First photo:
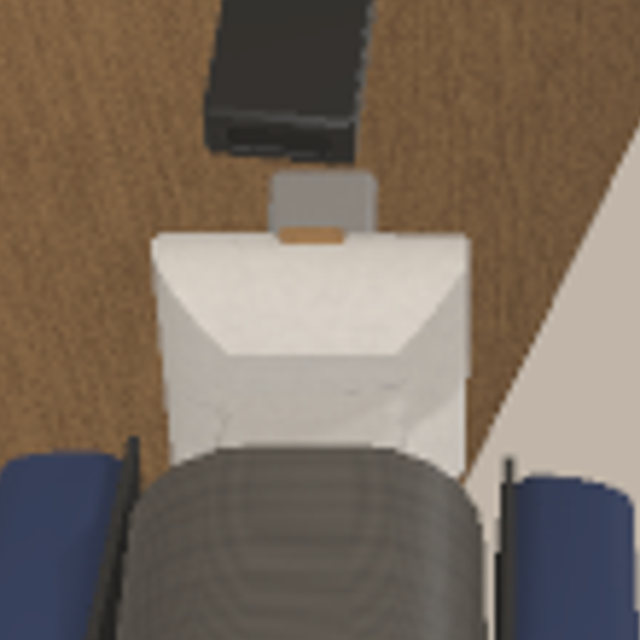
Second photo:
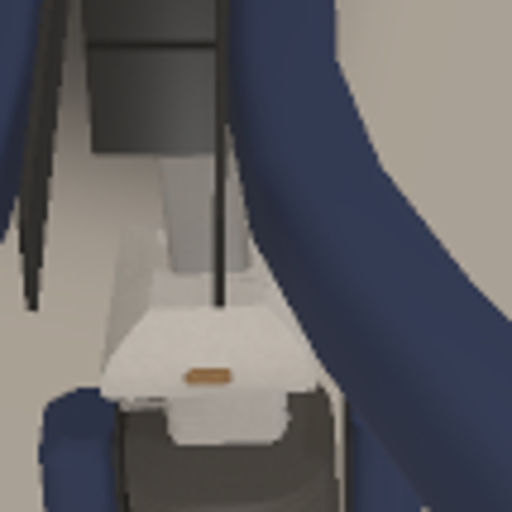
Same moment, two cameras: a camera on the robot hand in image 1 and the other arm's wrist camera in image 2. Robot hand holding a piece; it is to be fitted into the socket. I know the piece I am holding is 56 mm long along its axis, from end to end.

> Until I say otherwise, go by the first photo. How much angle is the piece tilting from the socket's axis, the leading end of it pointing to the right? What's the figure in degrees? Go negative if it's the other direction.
-3
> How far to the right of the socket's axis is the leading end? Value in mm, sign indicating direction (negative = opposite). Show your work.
Leading end at (323, 181), socket at (278, 141)
Gap along the axis ≈ 2.7 mm
Pushed straight in, it lands at (328, 148)
Its miss has a component of 50.2 px to the right
Scale that way ≈ 15.61 px/mm
Offset = 50.2 / 15.61 = 3.2 mm
Answer: 3.2
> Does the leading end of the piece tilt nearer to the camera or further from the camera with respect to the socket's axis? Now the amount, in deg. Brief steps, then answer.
If it were straight, the piece would be seen about 52° from end-on
It's seen about 37° from end-on
Its rear end leans 52 - 37 = 15° nearer to the camera, so its leading end points further from the camera
Answer: 15° further
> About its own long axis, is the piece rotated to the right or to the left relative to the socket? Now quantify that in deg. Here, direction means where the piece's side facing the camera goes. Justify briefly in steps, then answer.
Across its leading end, its midline runs from (271, 180) to (376, 181)
Matched to the socket, that would run from (271, 179) to (376, 182)
So it's rolled about 2° to the left
Answer: 2° left
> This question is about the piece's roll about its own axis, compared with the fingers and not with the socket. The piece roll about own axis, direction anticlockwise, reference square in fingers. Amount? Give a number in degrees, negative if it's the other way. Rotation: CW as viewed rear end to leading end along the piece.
2
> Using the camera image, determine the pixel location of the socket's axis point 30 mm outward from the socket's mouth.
(215, 543)
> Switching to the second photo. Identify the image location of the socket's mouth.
(156, 132)
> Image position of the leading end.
(197, 149)
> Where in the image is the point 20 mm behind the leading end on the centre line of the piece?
(217, 326)
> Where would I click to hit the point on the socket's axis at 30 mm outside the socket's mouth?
(163, 322)
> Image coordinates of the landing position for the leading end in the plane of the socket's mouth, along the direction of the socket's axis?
(197, 130)
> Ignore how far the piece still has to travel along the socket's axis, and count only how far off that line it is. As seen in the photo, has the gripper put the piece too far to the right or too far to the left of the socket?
It has put it too far to the right.
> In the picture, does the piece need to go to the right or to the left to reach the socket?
It needs to go to the left.
